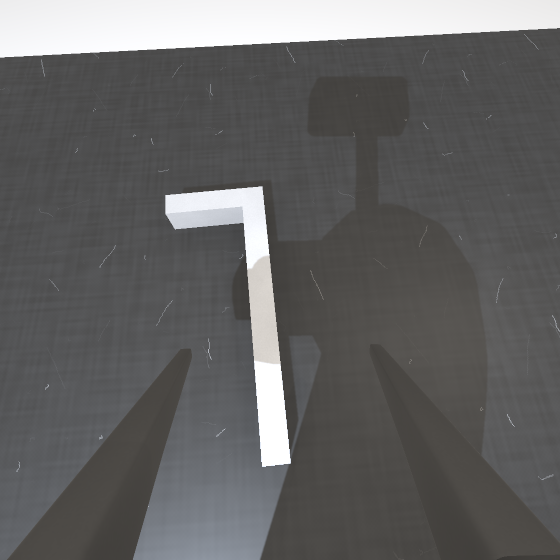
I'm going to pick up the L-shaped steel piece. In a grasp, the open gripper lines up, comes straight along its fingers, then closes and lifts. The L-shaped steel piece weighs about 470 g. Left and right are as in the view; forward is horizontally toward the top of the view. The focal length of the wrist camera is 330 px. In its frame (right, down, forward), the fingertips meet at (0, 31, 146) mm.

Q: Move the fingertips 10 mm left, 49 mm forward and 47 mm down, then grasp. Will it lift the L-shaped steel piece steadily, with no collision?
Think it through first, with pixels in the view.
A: Open fingertips: (201, 284) and (327, 281)
Their height above the table: 7 mm
Way in: clear.
The fingers overlap it by 21 mm from their tips.
Width at the pads: 15 mm
Once gripped, the pads press on it head-on.
Weight: about 470 g
Center of mass: (248, 284)
The pads can hold that.
Answer: Yes.

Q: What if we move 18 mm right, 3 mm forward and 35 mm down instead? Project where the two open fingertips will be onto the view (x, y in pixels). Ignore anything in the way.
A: (240, 355) and (385, 352)

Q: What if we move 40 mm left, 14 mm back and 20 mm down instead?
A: (118, 388) and (280, 384)

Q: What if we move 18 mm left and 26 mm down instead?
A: (170, 359) and (323, 356)
